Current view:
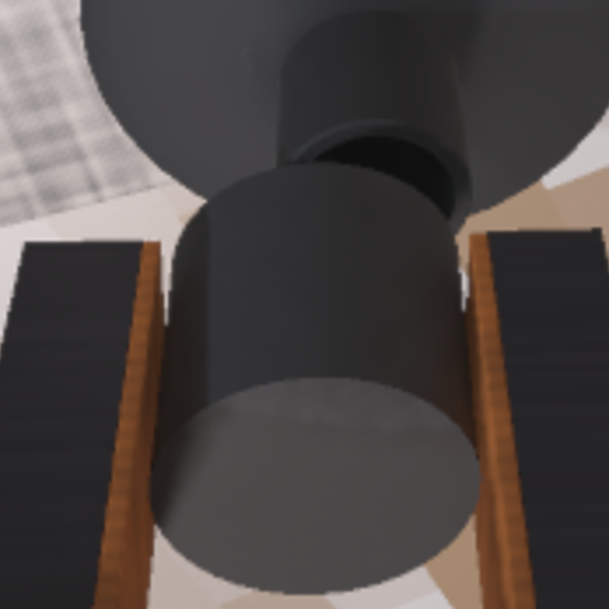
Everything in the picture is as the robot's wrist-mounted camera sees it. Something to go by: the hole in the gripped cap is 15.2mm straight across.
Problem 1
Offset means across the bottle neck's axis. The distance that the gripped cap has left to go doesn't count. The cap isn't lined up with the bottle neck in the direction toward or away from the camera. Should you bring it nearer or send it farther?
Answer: Nearer
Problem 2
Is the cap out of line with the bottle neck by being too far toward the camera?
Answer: No
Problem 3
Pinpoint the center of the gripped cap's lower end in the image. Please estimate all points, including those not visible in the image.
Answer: (316, 266)
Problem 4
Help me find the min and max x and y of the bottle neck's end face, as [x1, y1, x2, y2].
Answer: [274, 121, 472, 276]
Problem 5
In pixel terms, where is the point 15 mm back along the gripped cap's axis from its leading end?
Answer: (316, 465)
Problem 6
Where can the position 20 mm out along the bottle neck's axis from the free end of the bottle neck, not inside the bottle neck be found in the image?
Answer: (384, 437)
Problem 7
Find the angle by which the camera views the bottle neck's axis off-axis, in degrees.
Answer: 42°
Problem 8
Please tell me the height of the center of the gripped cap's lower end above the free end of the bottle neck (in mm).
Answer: 5.3 mm
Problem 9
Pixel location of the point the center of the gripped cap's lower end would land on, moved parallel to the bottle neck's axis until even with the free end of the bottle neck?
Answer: (316, 210)
